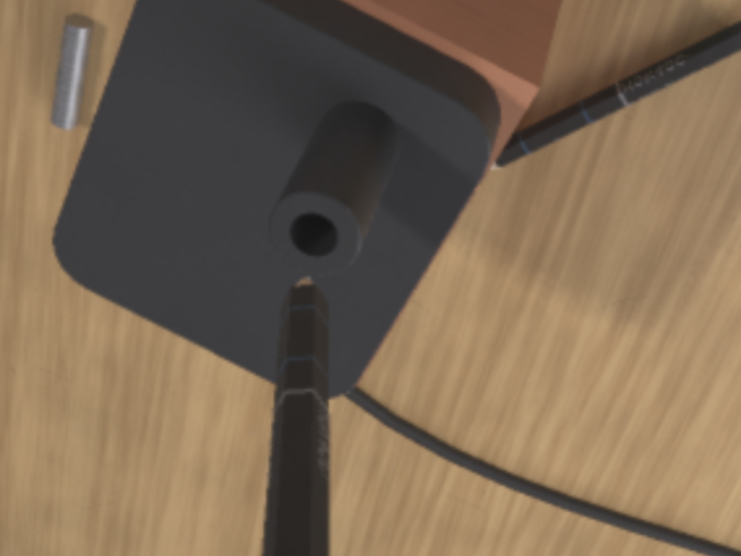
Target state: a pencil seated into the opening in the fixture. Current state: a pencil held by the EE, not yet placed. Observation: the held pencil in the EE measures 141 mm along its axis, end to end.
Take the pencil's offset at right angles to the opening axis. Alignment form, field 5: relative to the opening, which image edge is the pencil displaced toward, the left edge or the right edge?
Right edge

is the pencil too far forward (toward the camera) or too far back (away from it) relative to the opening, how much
too far back, 4.9 mm

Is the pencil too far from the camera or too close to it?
Too far from the camera, by 4.9 mm.

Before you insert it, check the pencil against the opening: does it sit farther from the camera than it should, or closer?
Farther

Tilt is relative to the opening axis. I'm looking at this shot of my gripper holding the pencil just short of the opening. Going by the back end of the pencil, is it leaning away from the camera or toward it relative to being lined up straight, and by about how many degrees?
Toward the camera, 17°

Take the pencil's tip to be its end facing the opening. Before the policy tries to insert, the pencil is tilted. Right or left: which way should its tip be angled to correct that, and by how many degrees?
Right, 8 degrees

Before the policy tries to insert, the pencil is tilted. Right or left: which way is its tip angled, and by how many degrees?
Left, 8 degrees
